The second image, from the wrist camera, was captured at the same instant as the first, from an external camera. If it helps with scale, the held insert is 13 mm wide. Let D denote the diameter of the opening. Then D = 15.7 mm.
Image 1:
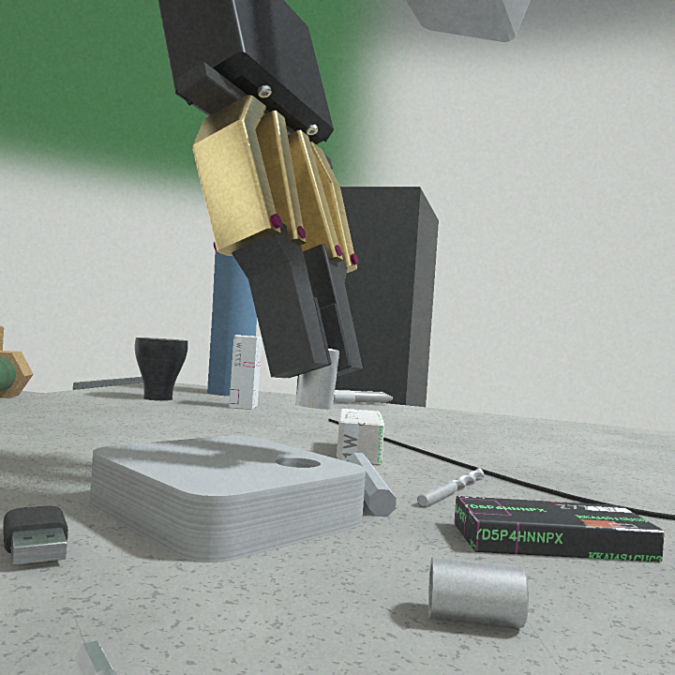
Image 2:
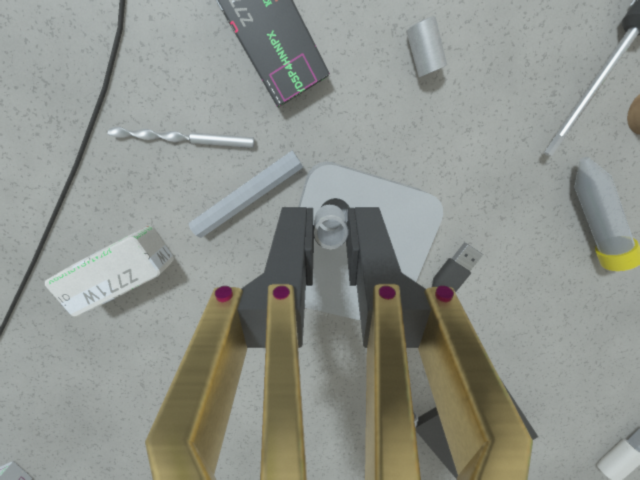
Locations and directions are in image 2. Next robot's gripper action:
Swing the held insert's tail end 4° to the right, pivoting on its tip. Shift the held insert 4.4 mm to the right and 2.3 mm toward the bottom of the picture. Then guide it straight in.
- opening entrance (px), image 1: x=298, y=462
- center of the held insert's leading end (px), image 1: x=313, y=406
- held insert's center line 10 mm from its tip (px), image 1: x=317, y=378
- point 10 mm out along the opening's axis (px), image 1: x=300, y=433
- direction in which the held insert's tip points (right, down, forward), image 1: [-0.12, 0.99, -0.04]
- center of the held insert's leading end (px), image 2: x=329, y=219
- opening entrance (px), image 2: x=335, y=214
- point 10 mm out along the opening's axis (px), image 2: x=337, y=219
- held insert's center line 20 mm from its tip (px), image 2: x=330, y=232
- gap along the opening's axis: 19.3 mm
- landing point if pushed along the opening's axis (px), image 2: x=326, y=209
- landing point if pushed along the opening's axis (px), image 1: x=310, y=461
